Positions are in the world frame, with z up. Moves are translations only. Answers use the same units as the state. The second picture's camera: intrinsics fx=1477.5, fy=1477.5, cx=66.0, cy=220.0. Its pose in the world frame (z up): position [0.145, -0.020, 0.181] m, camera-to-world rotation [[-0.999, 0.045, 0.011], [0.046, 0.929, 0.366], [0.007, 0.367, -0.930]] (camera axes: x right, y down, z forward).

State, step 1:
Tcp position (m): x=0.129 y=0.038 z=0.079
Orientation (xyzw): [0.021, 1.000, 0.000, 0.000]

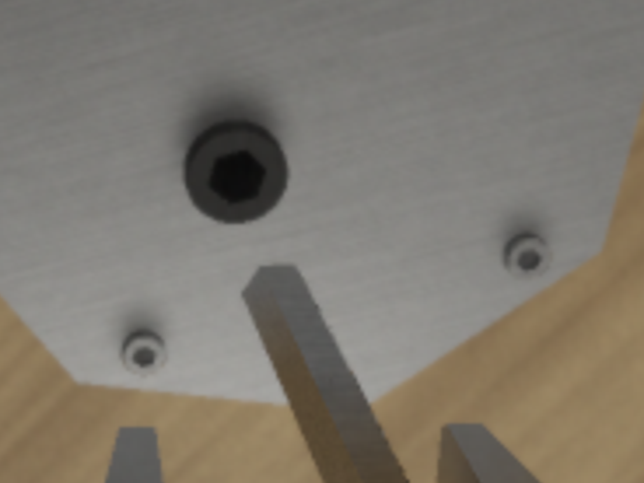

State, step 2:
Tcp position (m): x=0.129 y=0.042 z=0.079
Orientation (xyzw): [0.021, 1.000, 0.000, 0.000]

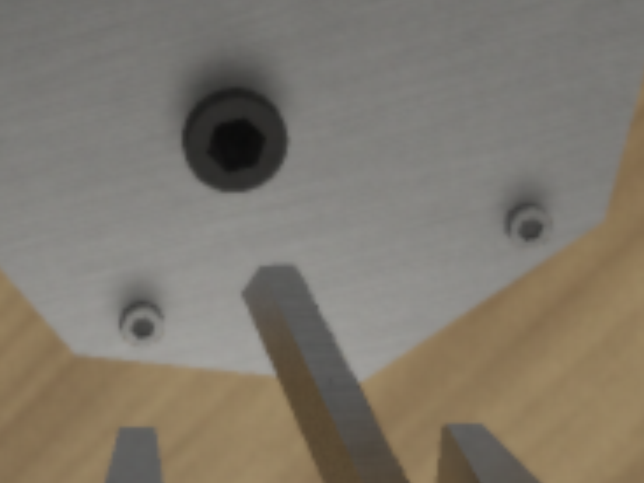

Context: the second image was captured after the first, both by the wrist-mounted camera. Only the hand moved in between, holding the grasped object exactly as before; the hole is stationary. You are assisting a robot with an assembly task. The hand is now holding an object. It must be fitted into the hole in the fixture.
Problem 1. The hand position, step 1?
x=0.129 y=0.038 z=0.079
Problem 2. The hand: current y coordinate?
0.042
